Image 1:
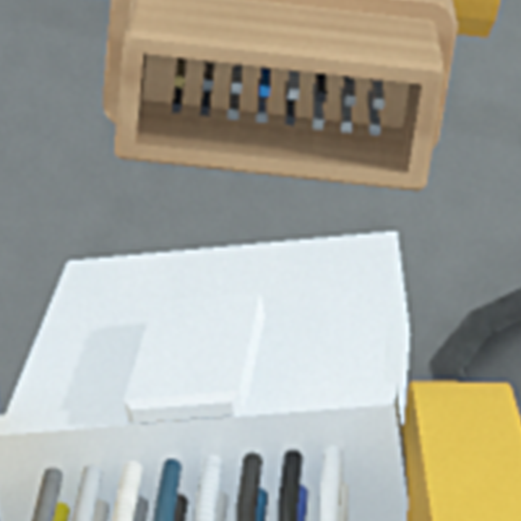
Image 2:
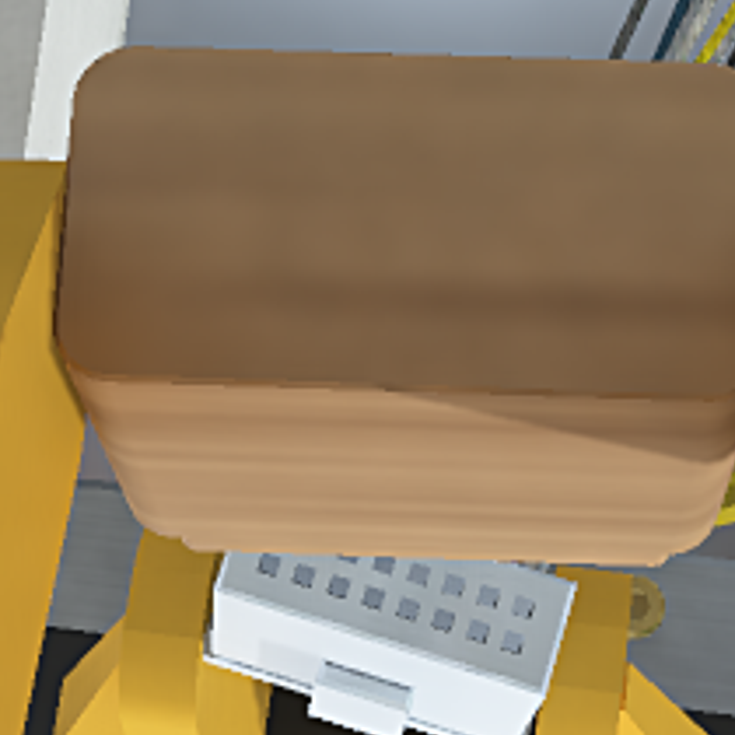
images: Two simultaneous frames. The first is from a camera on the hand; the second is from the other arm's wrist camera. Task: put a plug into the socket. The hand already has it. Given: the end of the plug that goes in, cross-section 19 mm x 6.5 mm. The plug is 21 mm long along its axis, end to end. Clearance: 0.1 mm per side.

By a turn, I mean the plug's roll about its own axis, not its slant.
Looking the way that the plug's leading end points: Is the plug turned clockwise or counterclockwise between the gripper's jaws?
Counterclockwise
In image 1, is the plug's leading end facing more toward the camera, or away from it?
Away
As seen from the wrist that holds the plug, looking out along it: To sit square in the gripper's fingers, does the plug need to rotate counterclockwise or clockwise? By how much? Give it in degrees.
Clockwise, 9°
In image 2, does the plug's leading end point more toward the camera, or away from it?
Toward
